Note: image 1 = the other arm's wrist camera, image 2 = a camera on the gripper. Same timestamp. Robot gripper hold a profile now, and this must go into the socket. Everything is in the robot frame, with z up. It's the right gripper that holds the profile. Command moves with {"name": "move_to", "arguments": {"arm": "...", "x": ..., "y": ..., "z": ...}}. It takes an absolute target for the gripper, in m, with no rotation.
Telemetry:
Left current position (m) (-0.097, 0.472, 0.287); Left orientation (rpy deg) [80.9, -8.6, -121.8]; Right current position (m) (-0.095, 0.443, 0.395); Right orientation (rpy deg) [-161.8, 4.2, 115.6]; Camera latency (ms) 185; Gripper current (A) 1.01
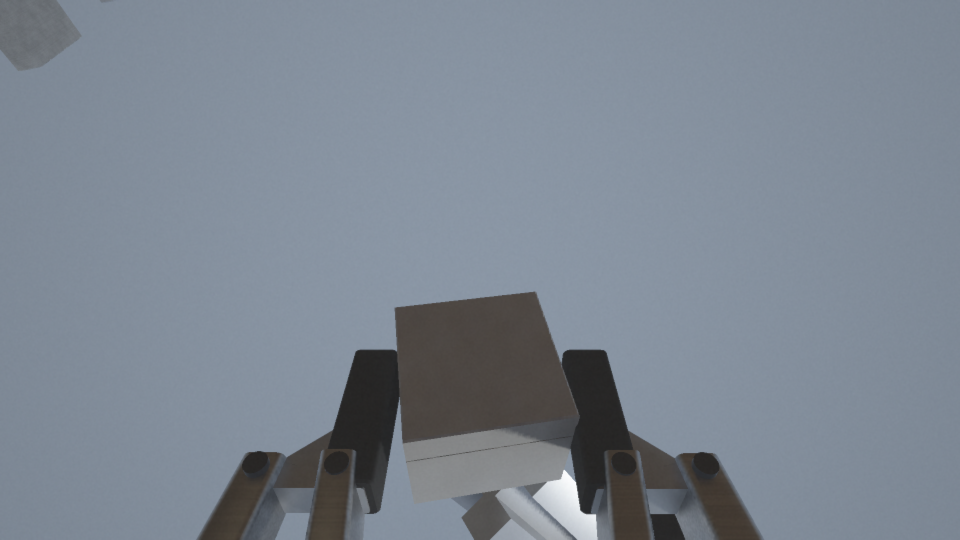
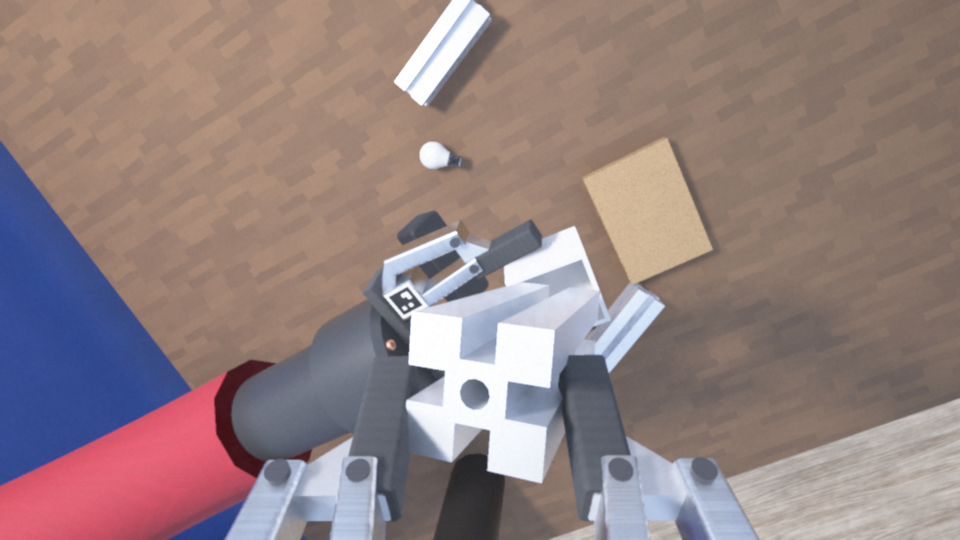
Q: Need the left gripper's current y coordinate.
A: 0.472
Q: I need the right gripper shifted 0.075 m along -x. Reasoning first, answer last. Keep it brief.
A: Now at (-0.095, 0.443, 0.395)
Move by (-0.075, 0.000, 0.000)
x: -0.095 - 0.075 = -0.170
y: 0.443 + 0.000 = 0.443
z: 0.395 + 0.000 = 0.395
Answer: {"name": "move_to", "arguments": {"arm": "right", "x": -0.170, "y": 0.443, "z": 0.395}}
